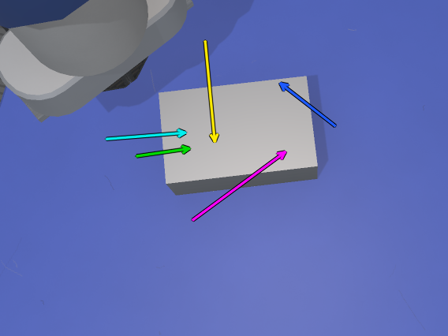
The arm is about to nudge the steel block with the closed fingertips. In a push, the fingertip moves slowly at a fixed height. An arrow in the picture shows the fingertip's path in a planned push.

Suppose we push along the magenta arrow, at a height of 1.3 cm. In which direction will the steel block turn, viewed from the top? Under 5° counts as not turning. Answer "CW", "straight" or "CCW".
CCW
